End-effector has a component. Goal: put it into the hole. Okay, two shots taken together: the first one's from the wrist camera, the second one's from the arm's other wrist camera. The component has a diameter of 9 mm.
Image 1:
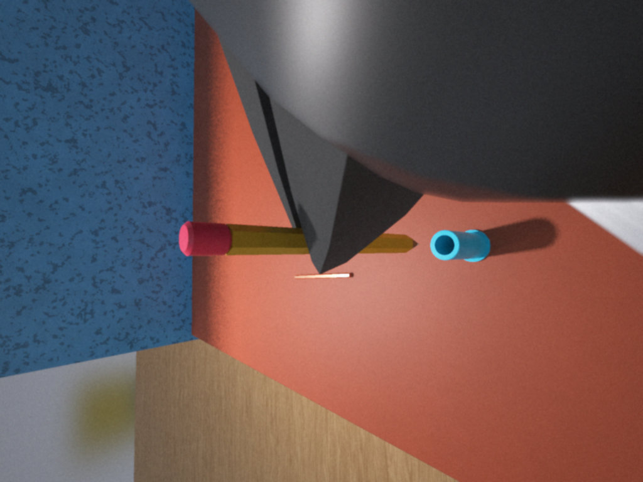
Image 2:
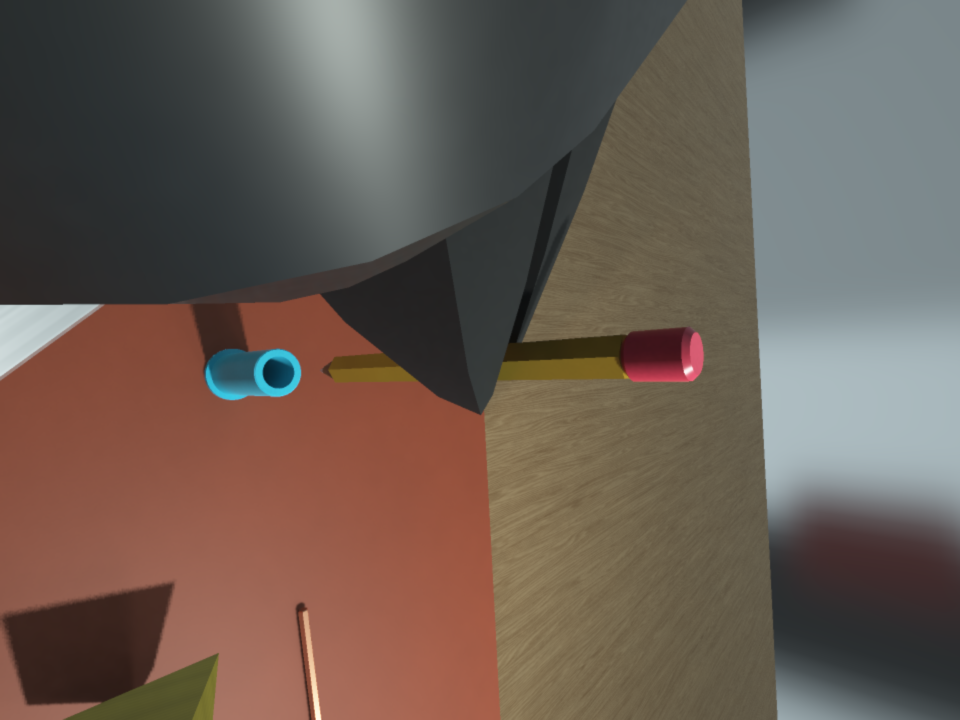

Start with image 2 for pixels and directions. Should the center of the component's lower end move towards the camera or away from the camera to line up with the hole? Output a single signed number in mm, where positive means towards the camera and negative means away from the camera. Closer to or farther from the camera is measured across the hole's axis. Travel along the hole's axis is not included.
0
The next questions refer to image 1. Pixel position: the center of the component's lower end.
x=418, y=244
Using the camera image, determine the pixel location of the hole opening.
x=444, y=245
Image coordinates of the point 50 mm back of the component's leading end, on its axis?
x=353, y=242
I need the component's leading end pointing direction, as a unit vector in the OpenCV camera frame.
[0.74, 0.02, 0.67]
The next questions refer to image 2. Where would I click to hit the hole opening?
x=278, y=372
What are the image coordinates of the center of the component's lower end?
x=321, y=370
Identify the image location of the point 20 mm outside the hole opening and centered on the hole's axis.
x=306, y=371
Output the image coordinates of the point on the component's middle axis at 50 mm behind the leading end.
x=425, y=365
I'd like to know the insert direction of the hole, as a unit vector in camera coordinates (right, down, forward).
[-0.75, 0.04, 0.66]
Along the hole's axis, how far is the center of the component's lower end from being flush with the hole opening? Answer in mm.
30 mm
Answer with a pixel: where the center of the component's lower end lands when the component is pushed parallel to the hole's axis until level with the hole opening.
x=278, y=372
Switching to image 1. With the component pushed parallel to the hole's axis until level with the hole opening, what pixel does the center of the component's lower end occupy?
x=444, y=244
